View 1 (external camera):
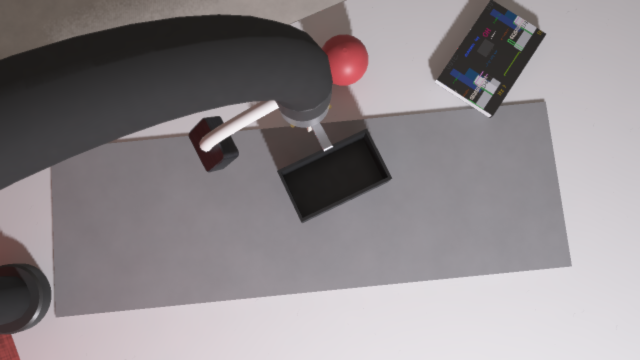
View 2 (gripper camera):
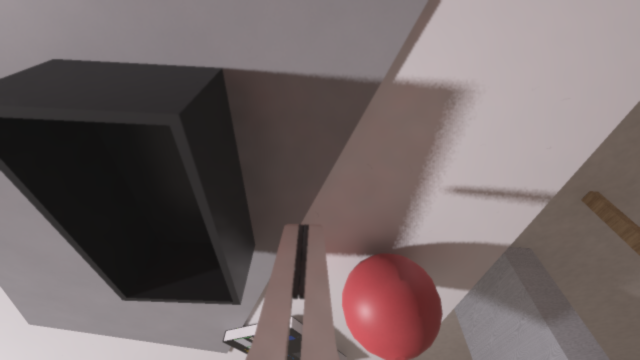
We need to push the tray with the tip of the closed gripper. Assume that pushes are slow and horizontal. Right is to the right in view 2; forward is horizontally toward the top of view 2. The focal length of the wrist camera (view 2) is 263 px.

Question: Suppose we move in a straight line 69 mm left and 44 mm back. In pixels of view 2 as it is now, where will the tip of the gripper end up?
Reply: (191, 273)

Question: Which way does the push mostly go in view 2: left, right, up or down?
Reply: left

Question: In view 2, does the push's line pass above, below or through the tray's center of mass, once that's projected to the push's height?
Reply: Below it

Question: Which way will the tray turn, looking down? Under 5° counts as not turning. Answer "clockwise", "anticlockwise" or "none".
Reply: clockwise

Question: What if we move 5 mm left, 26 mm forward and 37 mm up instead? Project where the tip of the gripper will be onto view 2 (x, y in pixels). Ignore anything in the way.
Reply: (278, 266)

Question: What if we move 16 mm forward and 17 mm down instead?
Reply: (305, 179)

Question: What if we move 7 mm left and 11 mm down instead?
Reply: (291, 209)

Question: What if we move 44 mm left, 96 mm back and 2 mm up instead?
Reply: (247, 315)

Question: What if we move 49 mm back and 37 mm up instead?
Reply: (303, 348)
